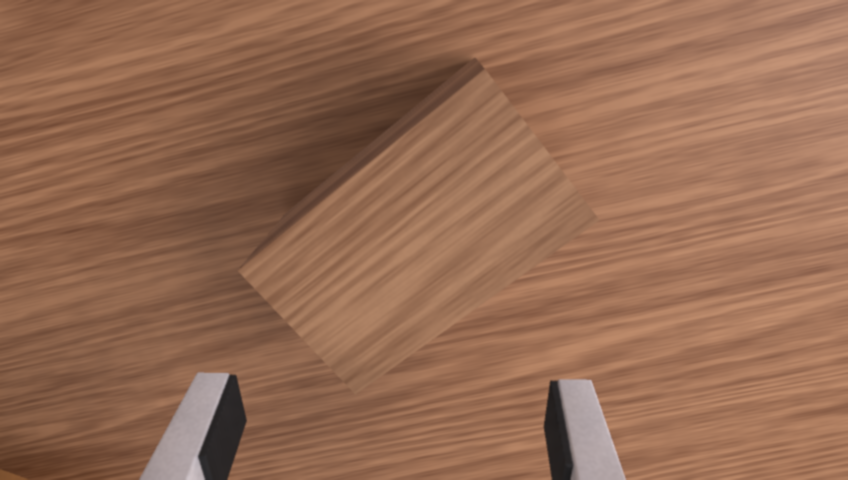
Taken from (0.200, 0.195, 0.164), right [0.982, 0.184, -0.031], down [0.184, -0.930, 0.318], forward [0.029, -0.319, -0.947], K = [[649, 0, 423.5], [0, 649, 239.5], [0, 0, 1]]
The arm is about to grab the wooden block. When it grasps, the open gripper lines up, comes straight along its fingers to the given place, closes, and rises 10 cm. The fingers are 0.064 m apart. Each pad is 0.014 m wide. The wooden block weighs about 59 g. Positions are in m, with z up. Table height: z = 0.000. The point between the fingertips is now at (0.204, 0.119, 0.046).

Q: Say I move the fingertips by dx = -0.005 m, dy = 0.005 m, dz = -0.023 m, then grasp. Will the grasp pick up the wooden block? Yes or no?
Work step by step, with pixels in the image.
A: Open fingertips: (253, 323) and (519, 327)
Their height above the table: 0.023 m
Way in: clear.
The fingers overlap it by 0.020 m from their tips.
They meet a corner or a slope.
That's too steep for friction to hold.
Answer: No
